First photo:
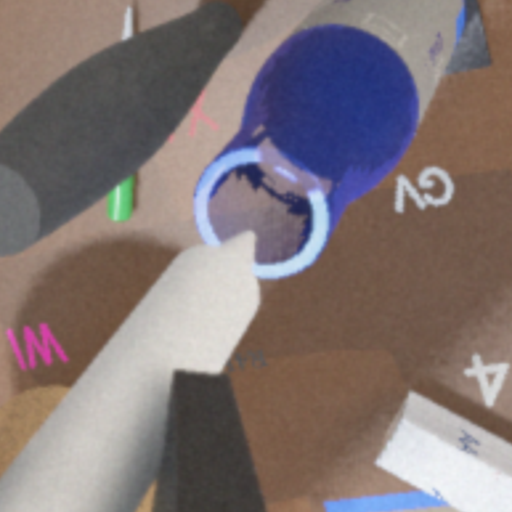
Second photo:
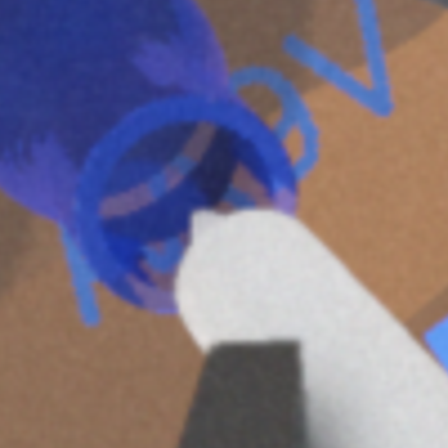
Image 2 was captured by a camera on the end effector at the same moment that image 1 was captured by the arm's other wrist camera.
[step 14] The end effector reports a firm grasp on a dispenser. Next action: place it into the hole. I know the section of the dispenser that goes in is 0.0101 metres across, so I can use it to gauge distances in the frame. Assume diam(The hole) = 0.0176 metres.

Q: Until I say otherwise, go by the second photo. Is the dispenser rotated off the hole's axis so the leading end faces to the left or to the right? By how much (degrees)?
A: 0°

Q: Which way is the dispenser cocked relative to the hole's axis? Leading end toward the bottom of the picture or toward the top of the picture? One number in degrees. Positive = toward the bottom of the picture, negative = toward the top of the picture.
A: 0

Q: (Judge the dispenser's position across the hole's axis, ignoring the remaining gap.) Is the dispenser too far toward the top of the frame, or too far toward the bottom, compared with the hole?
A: Too far toward the top

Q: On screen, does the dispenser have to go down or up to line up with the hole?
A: Down
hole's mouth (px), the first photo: (260, 214)
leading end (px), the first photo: (249, 236)
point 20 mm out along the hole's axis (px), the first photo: (223, 267)
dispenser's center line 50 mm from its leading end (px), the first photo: (131, 406)
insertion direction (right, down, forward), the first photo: [0.31, -0.32, 0.90]
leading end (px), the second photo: (201, 221)
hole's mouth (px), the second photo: (188, 207)
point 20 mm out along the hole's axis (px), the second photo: (239, 270)
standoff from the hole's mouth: 7.0 mm
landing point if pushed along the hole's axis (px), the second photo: (185, 200)
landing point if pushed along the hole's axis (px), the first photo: (261, 218)

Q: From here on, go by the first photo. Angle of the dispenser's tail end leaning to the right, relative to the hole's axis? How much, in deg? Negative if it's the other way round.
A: 0

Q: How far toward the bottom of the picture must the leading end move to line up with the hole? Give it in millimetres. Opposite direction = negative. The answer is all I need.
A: -0.8

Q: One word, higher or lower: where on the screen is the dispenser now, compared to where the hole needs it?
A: lower
